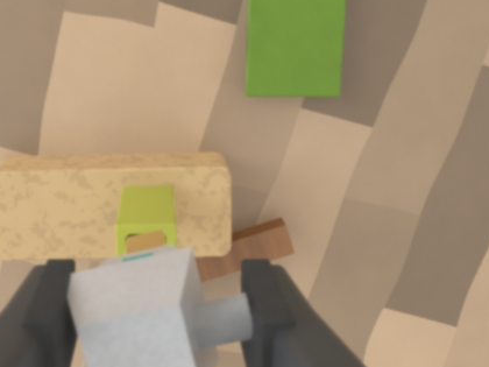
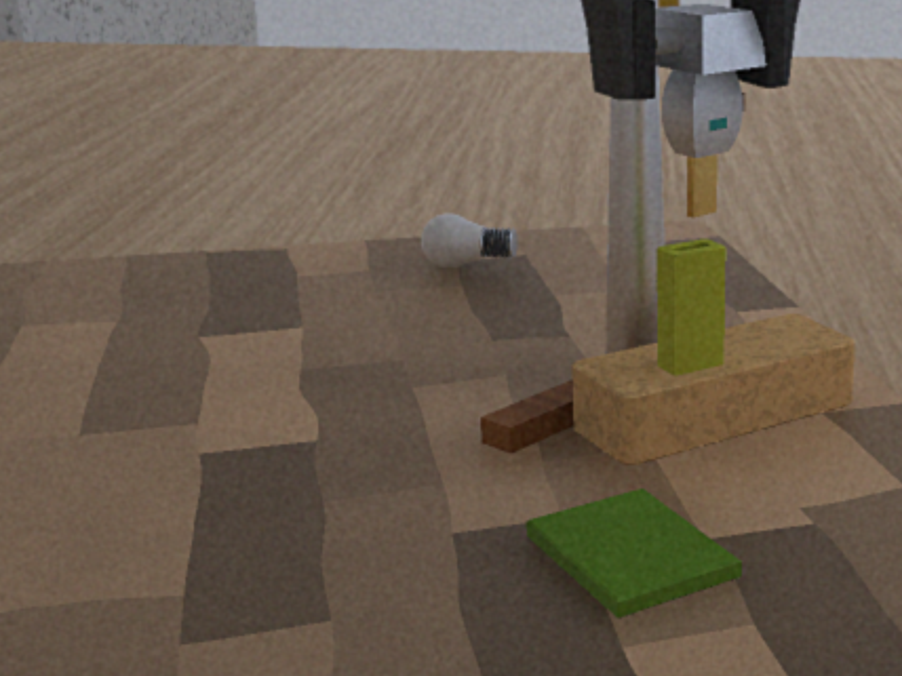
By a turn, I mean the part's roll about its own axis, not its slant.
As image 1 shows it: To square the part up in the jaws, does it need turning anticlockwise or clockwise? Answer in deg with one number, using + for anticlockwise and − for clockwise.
-13
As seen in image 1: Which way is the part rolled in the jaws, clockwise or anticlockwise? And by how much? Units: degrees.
Anticlockwise, 13 degrees
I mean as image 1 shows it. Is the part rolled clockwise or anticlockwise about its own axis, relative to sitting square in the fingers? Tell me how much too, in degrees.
Anticlockwise, 13 degrees
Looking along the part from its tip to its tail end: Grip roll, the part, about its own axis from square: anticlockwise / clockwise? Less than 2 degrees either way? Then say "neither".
Clockwise
